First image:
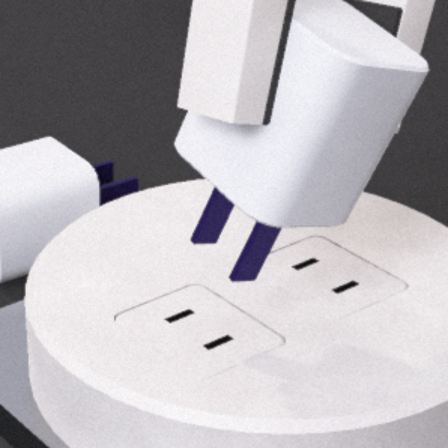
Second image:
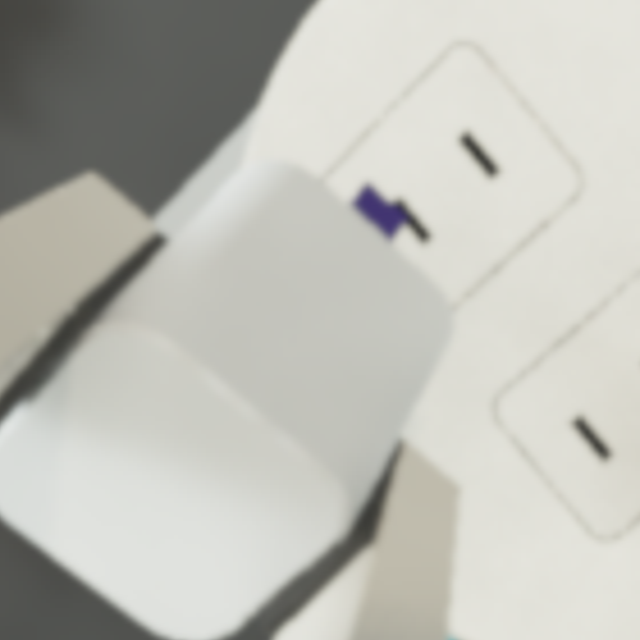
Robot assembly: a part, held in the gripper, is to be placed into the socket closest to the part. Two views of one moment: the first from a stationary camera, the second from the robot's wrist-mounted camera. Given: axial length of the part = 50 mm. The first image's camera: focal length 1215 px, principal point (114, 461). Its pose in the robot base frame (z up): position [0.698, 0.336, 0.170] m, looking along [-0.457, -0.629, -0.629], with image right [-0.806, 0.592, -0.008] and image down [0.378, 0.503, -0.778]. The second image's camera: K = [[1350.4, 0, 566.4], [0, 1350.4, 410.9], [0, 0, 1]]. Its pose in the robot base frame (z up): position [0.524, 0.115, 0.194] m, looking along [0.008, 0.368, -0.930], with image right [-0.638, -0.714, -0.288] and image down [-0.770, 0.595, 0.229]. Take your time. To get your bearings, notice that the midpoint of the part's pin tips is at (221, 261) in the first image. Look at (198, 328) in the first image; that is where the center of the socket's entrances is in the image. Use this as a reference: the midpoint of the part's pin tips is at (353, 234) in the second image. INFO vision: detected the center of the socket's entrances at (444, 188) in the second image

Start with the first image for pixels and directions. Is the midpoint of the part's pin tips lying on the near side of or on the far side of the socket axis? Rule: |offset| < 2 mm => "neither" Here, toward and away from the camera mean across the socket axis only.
near side
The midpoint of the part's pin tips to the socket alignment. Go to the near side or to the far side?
far side
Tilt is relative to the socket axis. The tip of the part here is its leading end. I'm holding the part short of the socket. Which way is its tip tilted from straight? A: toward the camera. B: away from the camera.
A
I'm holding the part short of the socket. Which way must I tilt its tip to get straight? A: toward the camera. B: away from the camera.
B
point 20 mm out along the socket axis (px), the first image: (202, 243)
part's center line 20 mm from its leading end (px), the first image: (264, 172)
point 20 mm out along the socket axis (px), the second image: (379, 201)
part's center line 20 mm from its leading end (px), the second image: (287, 323)
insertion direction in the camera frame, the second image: [0.29, -0.23, 0.93]
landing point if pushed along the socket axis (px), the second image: (415, 219)
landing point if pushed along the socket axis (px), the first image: (217, 340)
